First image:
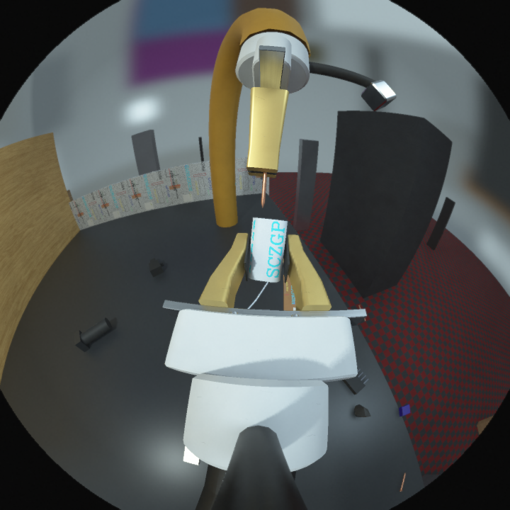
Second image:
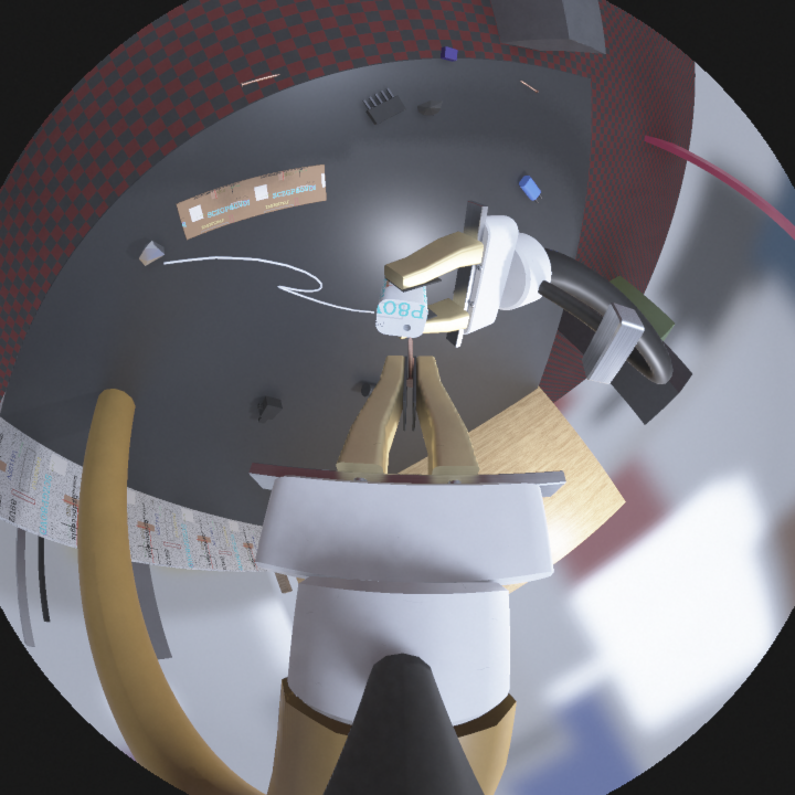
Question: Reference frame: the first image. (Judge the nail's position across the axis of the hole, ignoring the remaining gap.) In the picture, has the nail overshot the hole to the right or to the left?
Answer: It has overshot to the left.
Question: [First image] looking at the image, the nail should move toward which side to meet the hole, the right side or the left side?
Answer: the right side
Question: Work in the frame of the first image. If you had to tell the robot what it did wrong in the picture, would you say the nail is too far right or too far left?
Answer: I'd say it's too far left.
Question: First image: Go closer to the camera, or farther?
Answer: Farther.
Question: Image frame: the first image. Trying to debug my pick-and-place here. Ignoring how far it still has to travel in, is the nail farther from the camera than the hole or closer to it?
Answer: Closer
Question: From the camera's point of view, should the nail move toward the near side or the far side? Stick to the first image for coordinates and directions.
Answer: Toward the far side.
